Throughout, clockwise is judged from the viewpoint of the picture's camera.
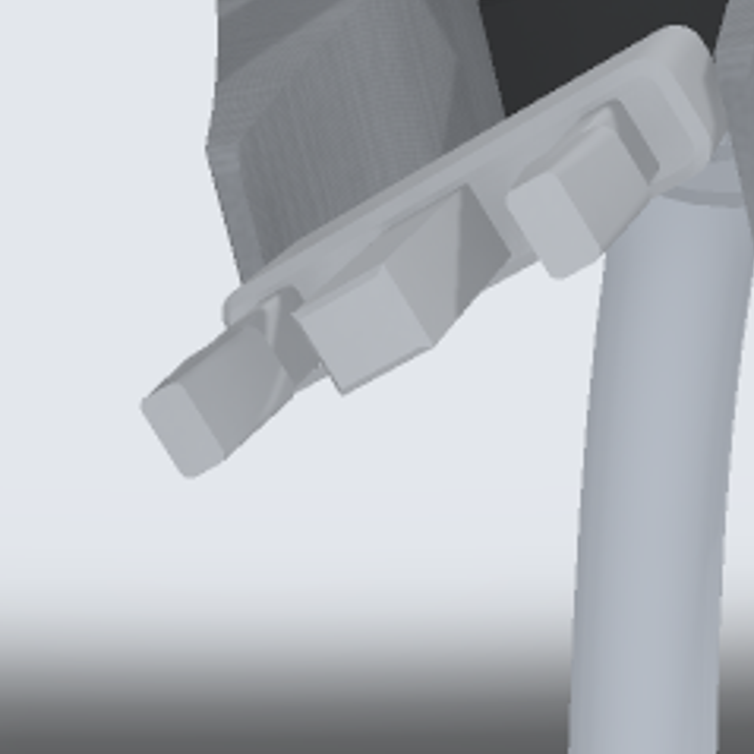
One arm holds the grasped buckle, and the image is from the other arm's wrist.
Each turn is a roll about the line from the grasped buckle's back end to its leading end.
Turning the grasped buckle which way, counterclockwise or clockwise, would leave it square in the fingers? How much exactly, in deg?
18.8° clockwise
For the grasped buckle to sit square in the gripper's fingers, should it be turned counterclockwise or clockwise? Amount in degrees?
18.8° clockwise
